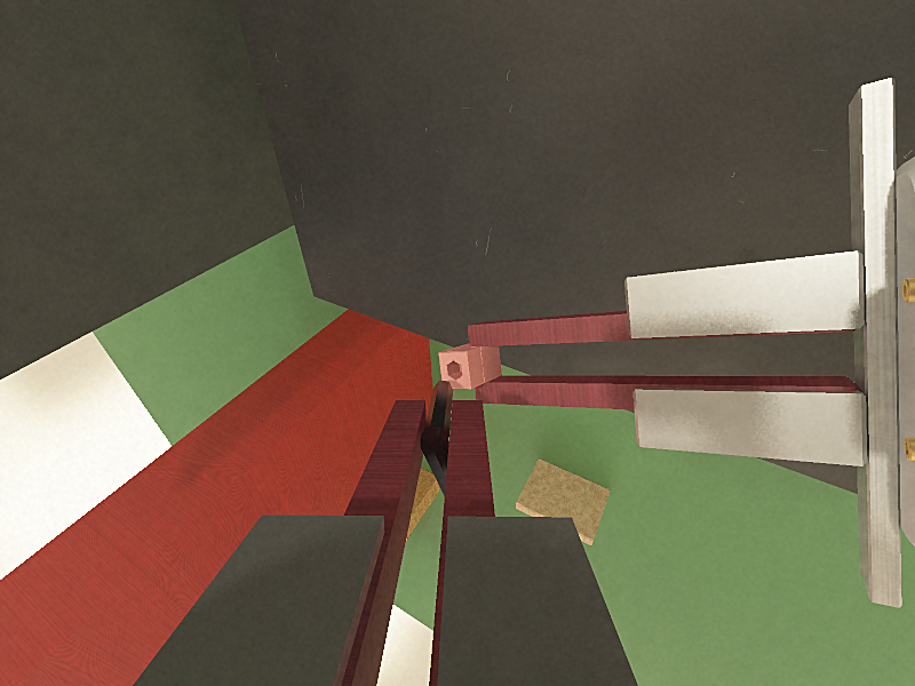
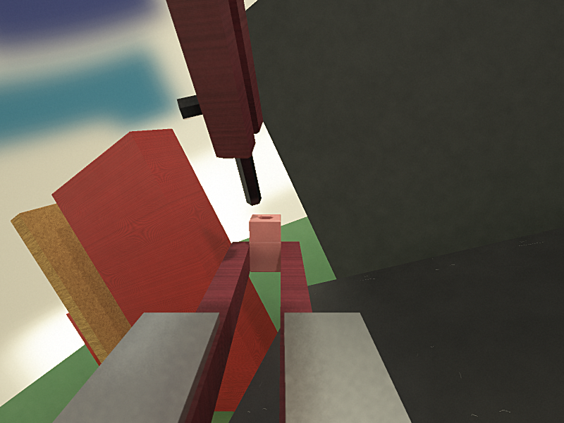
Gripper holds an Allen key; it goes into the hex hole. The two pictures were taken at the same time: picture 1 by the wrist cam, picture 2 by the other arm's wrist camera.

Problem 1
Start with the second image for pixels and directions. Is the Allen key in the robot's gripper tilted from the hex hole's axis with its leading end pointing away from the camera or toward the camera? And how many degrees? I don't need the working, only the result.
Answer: Away, 32°
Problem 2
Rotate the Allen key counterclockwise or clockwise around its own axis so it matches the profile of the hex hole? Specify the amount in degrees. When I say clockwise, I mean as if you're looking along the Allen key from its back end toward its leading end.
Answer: Clockwise, 15°
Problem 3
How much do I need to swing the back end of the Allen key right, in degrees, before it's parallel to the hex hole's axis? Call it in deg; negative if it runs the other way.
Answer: 8
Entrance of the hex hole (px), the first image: [453, 370]
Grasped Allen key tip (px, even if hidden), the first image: [443, 388]
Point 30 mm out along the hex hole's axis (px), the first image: [399, 390]
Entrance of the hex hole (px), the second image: [265, 217]
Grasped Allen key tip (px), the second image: [254, 201]
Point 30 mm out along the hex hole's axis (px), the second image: [264, 148]
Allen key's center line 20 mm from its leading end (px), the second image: [245, 164]
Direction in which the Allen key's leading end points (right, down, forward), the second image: [0.10, 0.70, 0.70]
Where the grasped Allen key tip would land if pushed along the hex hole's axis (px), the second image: [254, 216]
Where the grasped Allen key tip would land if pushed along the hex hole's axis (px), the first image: [454, 383]
